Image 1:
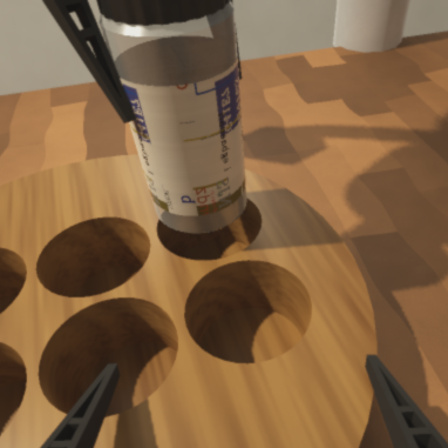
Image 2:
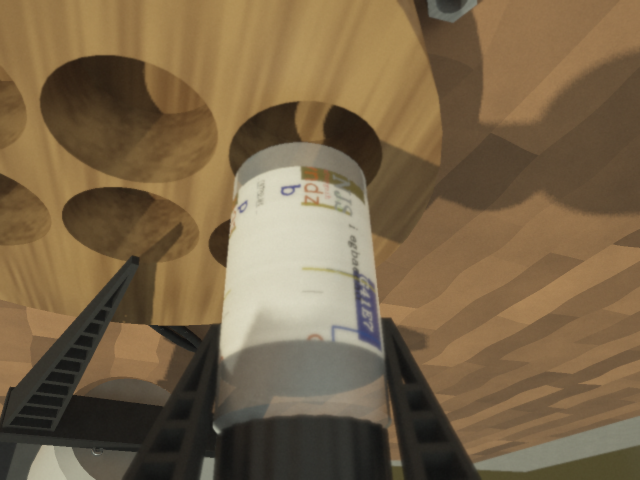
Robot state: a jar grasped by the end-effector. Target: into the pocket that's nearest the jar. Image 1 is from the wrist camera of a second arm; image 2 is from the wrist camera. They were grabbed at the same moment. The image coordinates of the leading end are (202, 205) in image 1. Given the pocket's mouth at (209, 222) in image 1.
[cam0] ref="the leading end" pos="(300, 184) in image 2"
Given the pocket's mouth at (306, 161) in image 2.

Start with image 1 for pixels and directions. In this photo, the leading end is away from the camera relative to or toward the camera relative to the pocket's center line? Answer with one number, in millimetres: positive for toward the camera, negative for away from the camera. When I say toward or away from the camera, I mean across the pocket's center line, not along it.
0

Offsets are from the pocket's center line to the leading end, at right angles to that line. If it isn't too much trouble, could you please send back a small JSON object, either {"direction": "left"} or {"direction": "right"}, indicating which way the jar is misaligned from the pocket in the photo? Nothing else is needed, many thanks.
{"direction": "left"}

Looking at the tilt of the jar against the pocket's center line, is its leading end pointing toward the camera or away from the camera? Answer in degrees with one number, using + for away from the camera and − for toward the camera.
0
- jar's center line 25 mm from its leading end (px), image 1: (191, 148)
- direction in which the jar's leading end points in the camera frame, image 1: [0.03, 0.62, 0.78]
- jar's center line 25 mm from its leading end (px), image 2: (301, 260)
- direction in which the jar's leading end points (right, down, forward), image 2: [-0.03, -0.83, 0.56]
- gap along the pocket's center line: 9 mm
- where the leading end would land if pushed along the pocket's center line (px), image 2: (300, 160)
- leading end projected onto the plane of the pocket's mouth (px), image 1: (205, 223)

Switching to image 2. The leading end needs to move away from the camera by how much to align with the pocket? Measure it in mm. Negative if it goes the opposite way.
1
